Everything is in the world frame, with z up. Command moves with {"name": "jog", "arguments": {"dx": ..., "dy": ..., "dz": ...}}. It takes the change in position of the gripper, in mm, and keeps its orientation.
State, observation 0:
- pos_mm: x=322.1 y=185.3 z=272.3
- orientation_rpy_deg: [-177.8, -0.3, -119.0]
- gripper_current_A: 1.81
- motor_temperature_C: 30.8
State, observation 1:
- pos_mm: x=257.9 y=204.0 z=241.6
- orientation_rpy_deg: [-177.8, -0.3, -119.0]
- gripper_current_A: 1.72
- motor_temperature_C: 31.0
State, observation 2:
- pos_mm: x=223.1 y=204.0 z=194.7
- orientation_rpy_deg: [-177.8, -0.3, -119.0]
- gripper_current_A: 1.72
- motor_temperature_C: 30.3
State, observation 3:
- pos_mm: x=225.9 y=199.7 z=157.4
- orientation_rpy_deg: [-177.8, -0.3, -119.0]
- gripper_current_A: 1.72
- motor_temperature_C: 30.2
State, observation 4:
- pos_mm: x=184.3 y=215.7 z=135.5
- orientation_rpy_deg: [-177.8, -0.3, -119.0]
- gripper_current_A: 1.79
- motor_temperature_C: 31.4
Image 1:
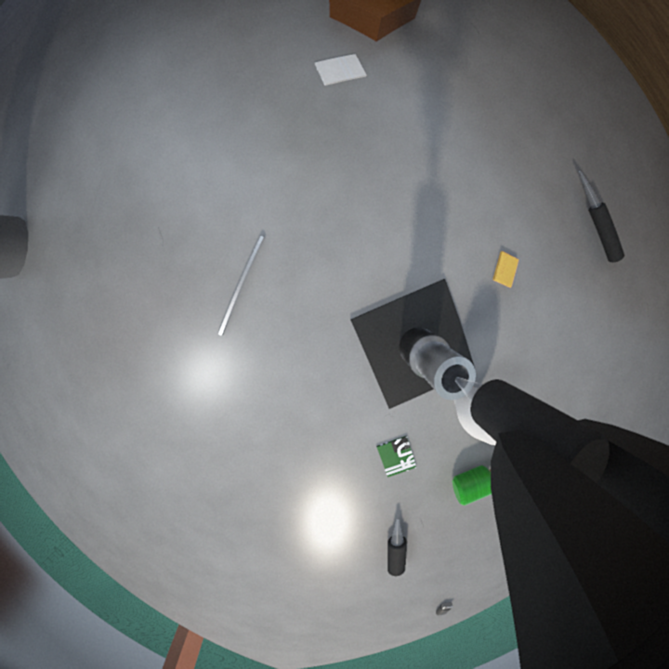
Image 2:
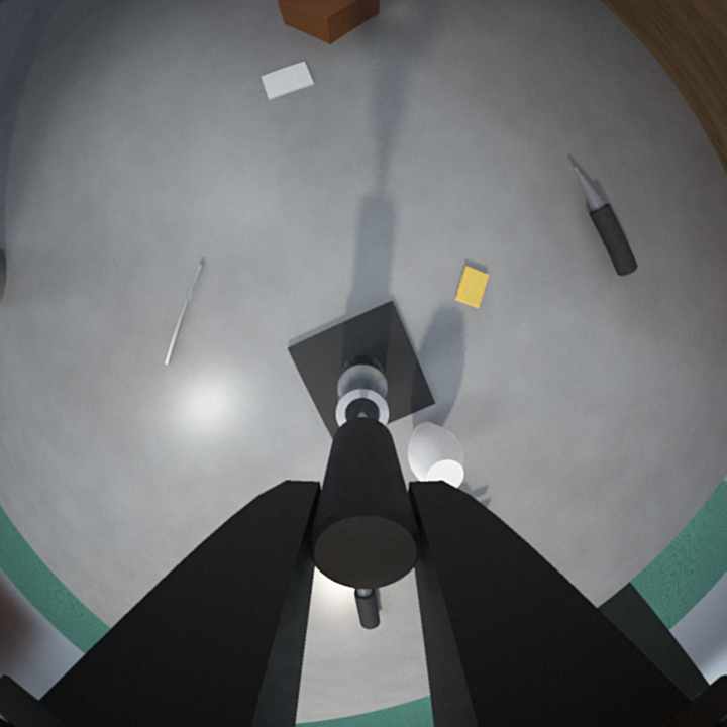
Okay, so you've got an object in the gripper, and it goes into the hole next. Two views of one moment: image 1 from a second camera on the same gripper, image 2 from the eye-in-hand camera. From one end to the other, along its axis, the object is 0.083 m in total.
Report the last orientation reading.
[-177.8, -0.3, -119.0]
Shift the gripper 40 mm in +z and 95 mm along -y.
{"name": "jog", "arguments": {"dx": 0.0, "dy": -95.0, "dz": 40.0}}
